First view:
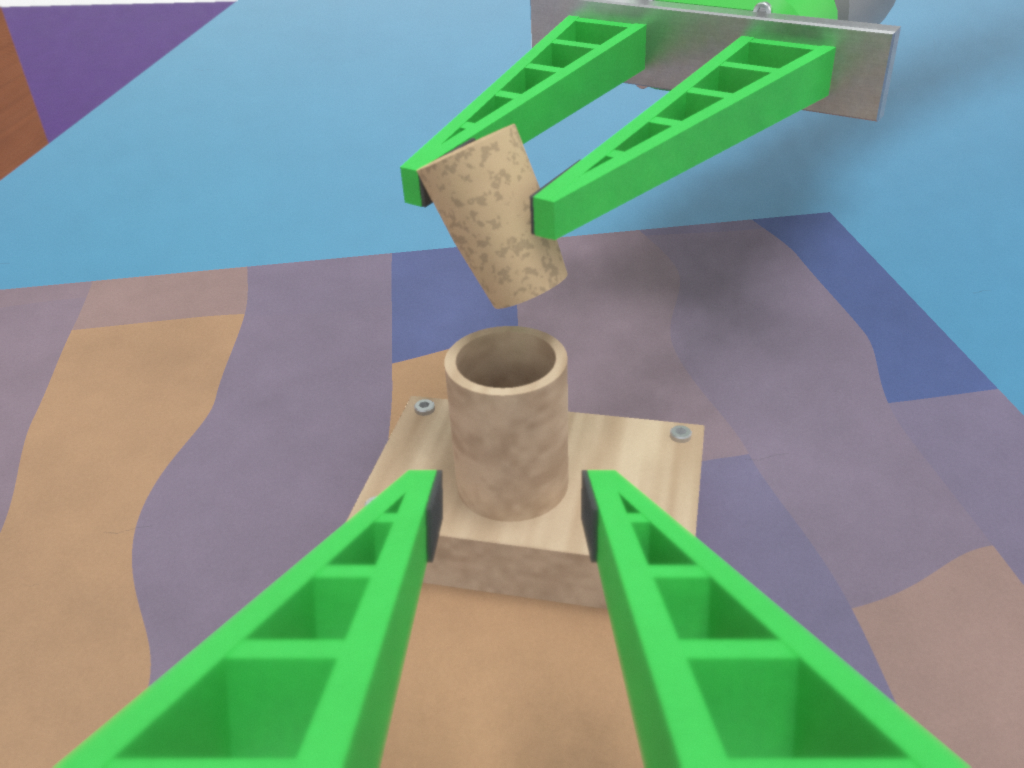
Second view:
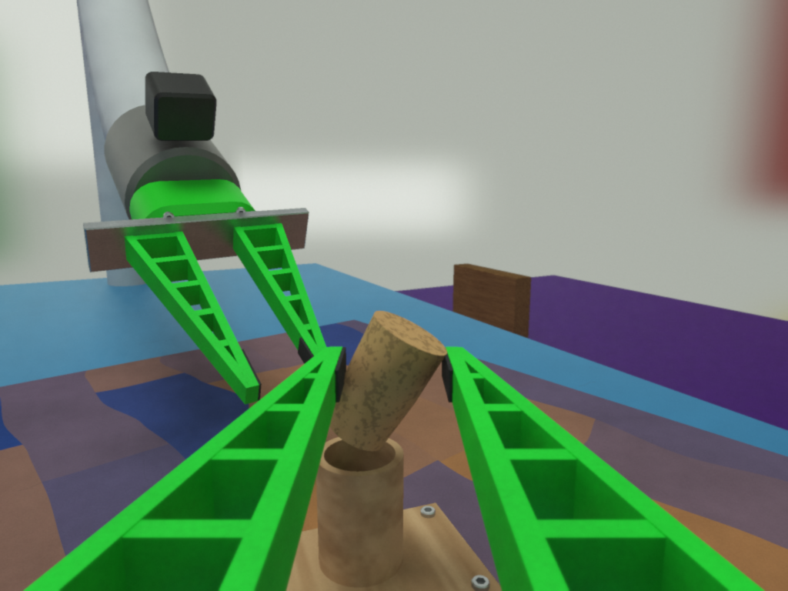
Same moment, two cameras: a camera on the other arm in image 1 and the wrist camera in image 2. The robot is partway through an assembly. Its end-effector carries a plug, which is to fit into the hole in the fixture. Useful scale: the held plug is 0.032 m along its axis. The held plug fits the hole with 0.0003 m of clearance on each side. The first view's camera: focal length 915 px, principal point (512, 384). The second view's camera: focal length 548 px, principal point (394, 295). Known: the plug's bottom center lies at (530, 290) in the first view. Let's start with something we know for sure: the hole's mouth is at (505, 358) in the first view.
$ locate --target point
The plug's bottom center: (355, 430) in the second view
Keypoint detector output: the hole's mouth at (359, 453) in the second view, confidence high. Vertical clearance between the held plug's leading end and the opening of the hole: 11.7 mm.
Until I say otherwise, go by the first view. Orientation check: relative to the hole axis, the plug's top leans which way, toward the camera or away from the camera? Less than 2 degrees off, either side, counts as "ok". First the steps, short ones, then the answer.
If it were straight, the plug would be seen about 60° from end-on
It's seen about 79° from end-on
Its top leans 79 - 60 = 19° away from the camera, so its bottom points toward the camera
So: away
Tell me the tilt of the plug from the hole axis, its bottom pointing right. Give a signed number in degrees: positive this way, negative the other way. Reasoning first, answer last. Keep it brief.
Bottom at (530, 290)
30 mm back along its center line: (469, 155)
If it were straight, that would be at (525, 151)
The difference has a component of 57.5 px left
At about 5.16 px/mm, that's 57.5 / 5.16 = 11.1 mm
Its top leans asin(11.1 / 30) = 22° that way, so its bottom points right
So: 22
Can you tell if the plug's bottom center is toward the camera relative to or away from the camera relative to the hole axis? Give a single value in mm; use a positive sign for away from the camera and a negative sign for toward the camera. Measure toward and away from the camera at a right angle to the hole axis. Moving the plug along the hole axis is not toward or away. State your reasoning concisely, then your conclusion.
The first view: bottom at (530, 290), hole at (505, 358)
The second view: bottom at (355, 430), hole at (359, 453)
Let g be the gap along the axis, d the offset away from the first view's camera, and s the offset to the right in the first view
s ≈ 5.8 mm
In the first view it looks 13.9 mm out along the axis: 0.83 g + 0.56 d - 0.01 s = 13.9
In the second view it looks 5.9 mm out along the axis: 0.89 g - 0.4 d - 0.23 s = 5.9
Solving: g = 11.6 mm, d = 7.7 mm
So: 7.7
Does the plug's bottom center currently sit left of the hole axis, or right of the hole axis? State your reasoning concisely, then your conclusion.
Bottom at (530, 290), hole at (505, 358)
Gap along the axis ≈ 11.7 mm
Pushed straight in, it lands at (532, 337)
Its miss has a component of 27.2 px right
Scale that way ≈ 4.72 px/mm
Offset = 27.2 / 4.72 = 5.8 mm
So: right
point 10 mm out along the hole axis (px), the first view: (503, 317)
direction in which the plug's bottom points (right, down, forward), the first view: [0.41, 0.87, 0.28]
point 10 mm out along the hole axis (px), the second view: (359, 421)
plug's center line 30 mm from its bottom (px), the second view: (407, 337)
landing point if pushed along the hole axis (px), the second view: (355, 470)
